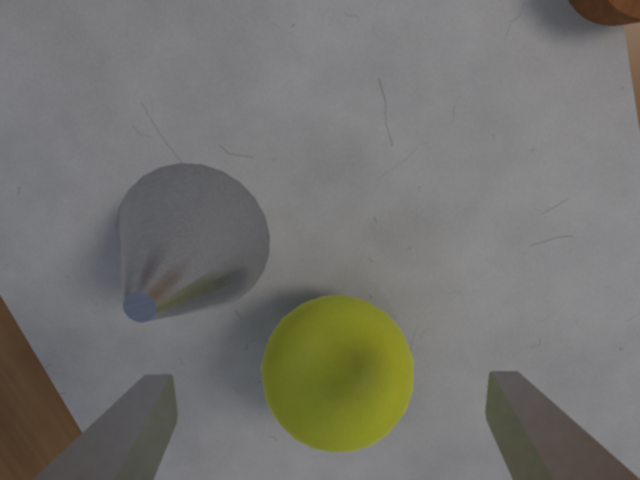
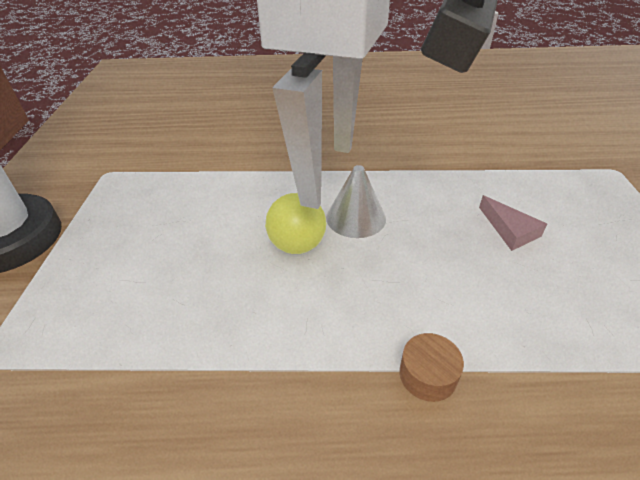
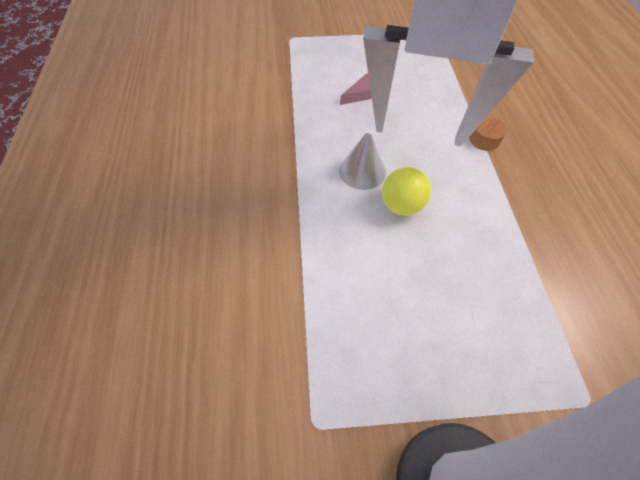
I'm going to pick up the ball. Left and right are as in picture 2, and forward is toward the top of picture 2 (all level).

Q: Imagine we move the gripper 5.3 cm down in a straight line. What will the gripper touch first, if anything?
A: The steel cone
